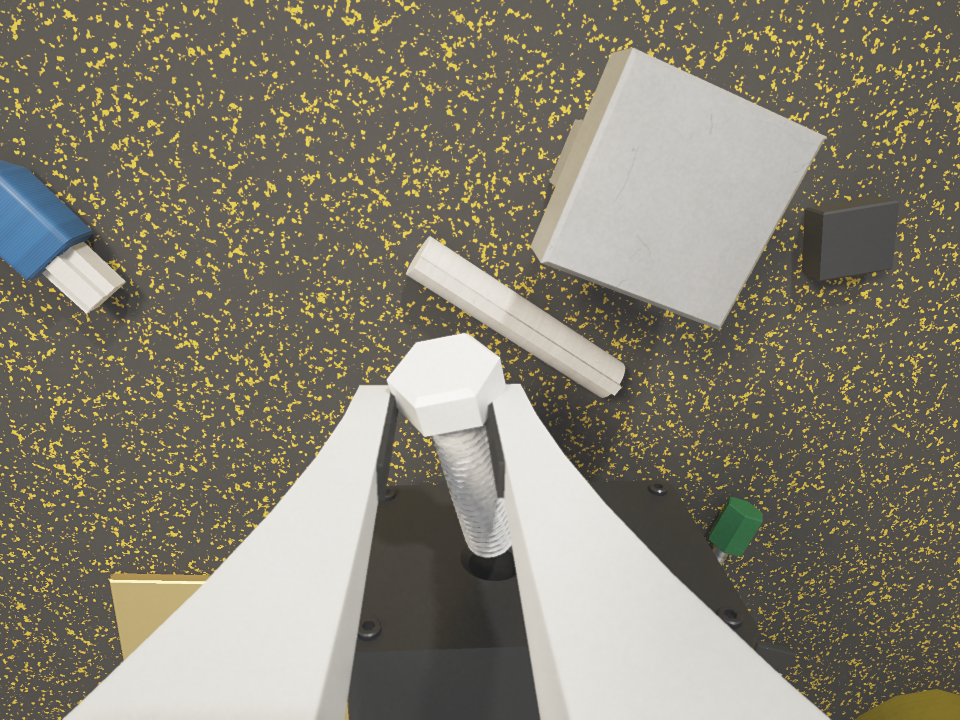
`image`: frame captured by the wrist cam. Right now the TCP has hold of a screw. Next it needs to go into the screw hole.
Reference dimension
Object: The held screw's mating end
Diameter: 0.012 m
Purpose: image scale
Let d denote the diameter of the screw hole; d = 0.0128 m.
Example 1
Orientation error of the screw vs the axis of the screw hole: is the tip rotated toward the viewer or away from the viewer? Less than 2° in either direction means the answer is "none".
away
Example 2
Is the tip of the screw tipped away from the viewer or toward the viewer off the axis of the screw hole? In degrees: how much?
17° away
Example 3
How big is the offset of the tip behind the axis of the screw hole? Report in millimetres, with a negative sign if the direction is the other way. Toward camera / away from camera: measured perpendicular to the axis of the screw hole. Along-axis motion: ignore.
-4
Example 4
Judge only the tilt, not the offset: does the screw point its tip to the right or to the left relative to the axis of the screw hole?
right
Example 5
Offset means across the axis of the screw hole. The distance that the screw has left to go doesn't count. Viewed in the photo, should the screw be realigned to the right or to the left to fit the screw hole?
Right
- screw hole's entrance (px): [493, 557]
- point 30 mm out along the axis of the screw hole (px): [497, 453]
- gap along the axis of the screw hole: 10 mm
